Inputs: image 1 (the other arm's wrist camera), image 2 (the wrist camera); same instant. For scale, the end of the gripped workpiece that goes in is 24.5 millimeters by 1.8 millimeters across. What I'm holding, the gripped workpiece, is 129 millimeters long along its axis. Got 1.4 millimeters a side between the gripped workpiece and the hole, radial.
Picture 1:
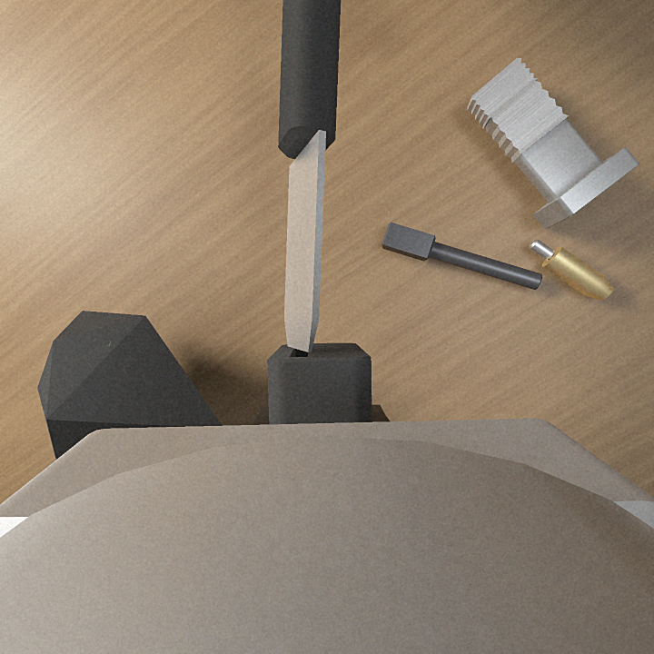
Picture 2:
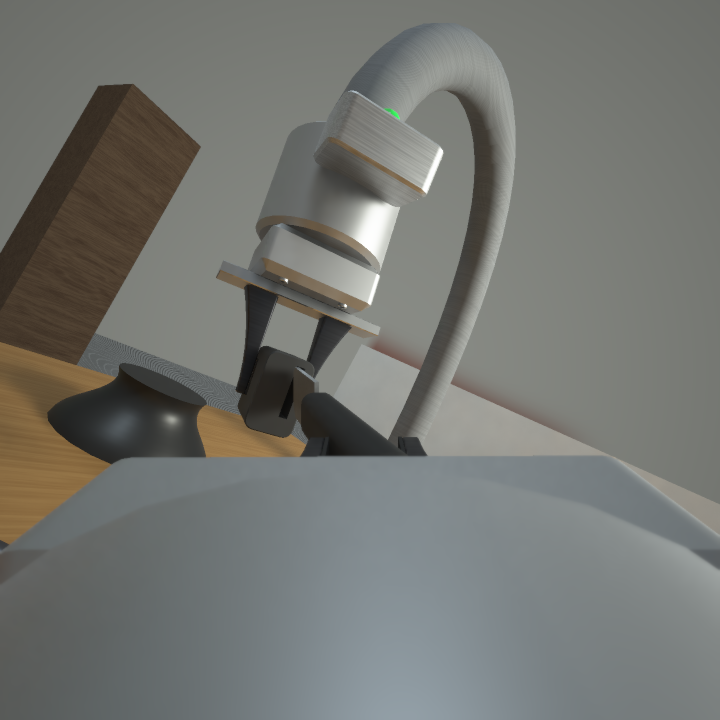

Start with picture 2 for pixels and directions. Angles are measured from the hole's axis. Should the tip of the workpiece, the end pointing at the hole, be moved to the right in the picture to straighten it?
No
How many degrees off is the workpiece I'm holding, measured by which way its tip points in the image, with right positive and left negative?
4°
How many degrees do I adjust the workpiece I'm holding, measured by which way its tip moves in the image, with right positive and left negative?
-4°
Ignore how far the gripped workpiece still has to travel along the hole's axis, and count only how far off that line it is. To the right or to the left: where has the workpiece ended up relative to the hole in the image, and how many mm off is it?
To the right, 1.2 mm
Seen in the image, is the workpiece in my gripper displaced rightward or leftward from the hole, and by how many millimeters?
Rightward, 1.2 mm
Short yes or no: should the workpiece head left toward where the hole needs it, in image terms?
Yes
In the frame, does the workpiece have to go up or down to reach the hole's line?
It has to go down in the frame.
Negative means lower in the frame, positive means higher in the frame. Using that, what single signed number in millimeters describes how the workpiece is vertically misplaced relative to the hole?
+1.7 mm
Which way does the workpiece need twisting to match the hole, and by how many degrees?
Clockwise, 21°
